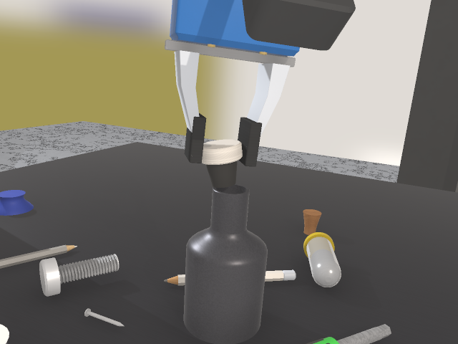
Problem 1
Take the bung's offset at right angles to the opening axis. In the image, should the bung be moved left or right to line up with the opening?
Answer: Right

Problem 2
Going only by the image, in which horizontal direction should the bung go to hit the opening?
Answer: Rightward

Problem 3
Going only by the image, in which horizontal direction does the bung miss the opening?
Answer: Leftward

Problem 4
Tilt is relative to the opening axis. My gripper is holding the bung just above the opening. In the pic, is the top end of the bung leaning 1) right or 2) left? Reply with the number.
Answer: 2

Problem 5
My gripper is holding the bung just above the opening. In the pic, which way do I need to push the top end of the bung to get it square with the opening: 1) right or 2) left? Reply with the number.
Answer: 1

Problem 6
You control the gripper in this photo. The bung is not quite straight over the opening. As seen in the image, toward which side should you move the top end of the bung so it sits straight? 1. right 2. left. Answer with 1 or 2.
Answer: 1
